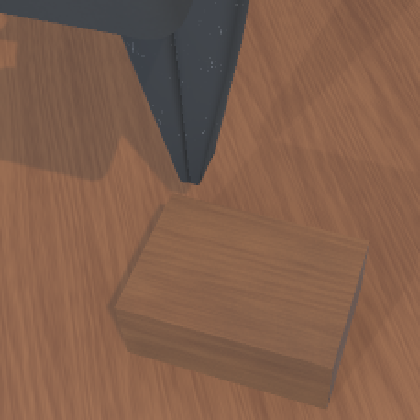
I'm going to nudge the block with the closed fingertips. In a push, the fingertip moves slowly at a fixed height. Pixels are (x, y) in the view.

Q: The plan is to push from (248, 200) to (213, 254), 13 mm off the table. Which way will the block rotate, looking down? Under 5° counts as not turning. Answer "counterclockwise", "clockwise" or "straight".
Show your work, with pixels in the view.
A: In the view, it goes mostly down.
The center of mass is at (246, 297).
The push's line passes left of the center of mass.
Pushing down, left of the center of mass, turns it counterclockwise.
Answer: counterclockwise
